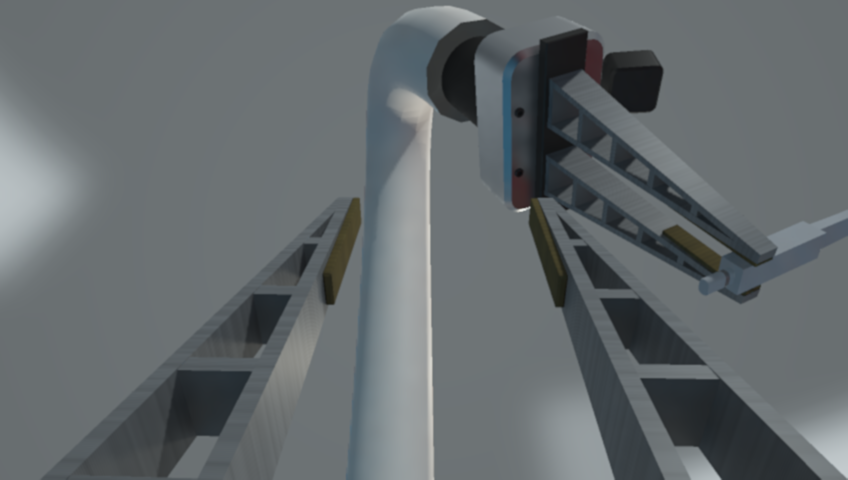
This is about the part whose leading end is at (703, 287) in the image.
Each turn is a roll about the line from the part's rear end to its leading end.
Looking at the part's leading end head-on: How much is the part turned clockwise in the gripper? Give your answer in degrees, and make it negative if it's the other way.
-5
